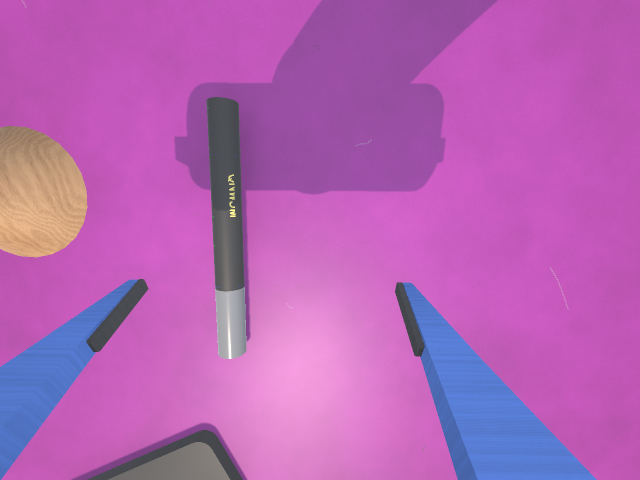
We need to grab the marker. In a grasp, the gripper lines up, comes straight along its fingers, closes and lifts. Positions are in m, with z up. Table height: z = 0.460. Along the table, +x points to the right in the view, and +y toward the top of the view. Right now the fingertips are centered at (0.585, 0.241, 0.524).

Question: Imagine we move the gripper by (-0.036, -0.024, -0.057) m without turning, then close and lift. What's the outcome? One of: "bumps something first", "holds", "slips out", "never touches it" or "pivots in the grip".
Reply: holds

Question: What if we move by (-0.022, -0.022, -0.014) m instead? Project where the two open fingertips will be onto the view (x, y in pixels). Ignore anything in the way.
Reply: (120, 322) and (331, 325)

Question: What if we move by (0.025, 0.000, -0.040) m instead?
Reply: (247, 259) and (425, 261)

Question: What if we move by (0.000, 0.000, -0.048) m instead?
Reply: (204, 256) and (371, 258)

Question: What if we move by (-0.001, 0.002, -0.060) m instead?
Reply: (212, 248) and (367, 249)
